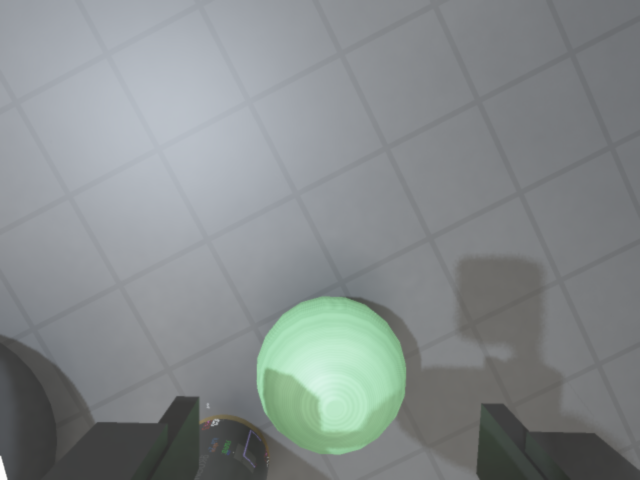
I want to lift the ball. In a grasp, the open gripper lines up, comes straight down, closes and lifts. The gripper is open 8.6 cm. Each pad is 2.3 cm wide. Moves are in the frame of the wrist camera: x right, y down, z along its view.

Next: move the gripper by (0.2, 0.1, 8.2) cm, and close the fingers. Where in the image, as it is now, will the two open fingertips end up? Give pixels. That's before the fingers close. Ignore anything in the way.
(252, 356) and (420, 361)

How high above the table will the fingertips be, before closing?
2.4 cm

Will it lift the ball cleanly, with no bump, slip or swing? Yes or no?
Yes

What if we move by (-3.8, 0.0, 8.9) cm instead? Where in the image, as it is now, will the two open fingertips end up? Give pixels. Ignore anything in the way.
(178, 351) and (341, 355)
